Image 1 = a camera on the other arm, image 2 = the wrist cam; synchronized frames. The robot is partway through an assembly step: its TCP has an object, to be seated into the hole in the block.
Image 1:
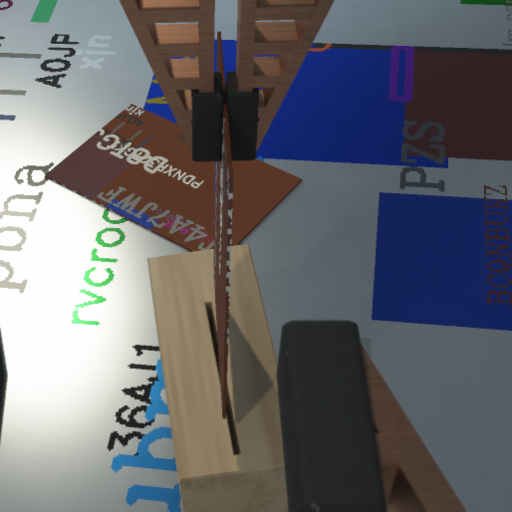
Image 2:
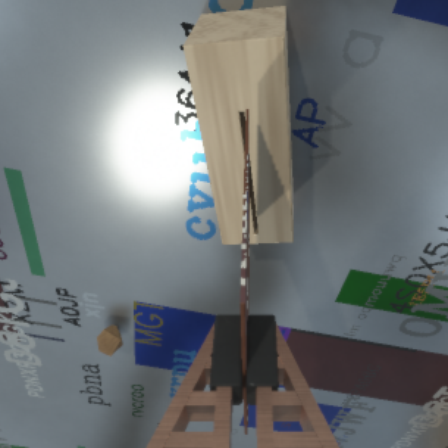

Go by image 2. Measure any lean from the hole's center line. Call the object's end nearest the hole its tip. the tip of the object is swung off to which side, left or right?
left
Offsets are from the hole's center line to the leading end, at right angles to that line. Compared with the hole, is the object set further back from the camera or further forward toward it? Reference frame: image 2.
Further forward
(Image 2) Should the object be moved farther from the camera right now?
Yes
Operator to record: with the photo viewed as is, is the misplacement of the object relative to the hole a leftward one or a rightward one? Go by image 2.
Leftward
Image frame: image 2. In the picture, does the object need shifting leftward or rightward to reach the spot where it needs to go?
It needs shifting rightward.
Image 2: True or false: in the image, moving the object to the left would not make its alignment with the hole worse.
False
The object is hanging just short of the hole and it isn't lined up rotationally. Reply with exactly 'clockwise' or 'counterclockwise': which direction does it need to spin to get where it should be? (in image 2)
counterclockwise
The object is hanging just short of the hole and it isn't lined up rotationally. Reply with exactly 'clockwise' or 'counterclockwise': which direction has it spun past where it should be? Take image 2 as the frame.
clockwise
